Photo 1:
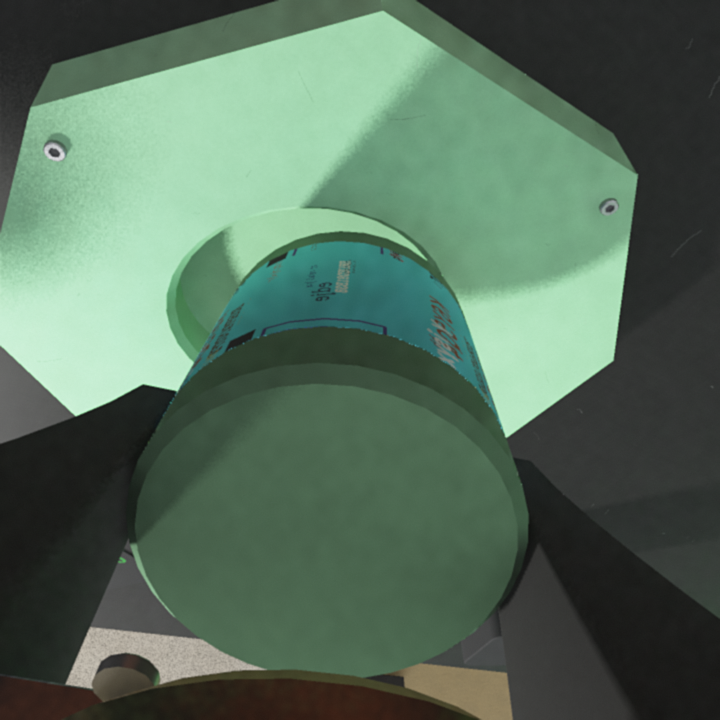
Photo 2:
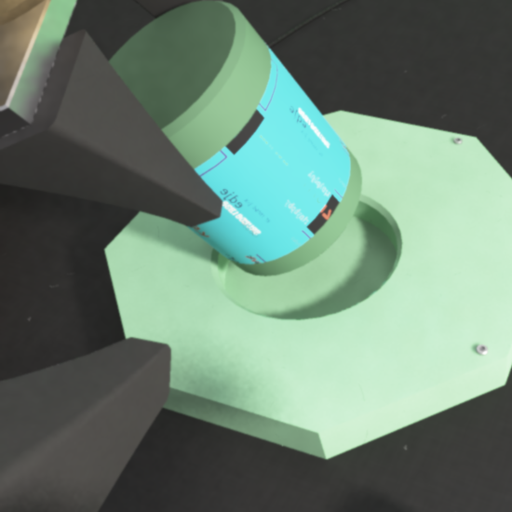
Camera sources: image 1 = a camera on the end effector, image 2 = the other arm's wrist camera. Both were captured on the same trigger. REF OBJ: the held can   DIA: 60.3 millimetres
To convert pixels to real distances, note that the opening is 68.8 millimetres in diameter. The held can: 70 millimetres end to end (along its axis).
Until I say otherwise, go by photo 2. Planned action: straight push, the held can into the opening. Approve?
No. Swing the held can's back end 24.8° right and 3.4° away from the camera, pivoting on its leading end. Shift the held can 9 mm toward the camera. Then push it straight in.
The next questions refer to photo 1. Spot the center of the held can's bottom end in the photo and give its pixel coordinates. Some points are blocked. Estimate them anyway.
(345, 348)
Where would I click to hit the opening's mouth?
(310, 320)
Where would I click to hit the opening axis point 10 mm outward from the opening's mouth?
(310, 349)
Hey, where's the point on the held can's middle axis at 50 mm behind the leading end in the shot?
(333, 469)
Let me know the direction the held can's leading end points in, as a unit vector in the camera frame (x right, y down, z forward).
[0.02, -0.44, 0.90]
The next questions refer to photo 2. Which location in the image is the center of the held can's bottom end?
(294, 209)
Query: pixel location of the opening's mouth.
(307, 247)
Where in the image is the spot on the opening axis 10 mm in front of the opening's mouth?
(303, 228)
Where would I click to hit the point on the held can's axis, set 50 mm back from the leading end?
(204, 118)
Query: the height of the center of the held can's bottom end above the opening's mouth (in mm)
12 mm
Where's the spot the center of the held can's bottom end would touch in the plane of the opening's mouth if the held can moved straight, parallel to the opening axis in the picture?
(300, 233)
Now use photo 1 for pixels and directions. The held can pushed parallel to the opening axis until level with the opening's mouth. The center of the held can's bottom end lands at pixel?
(342, 313)
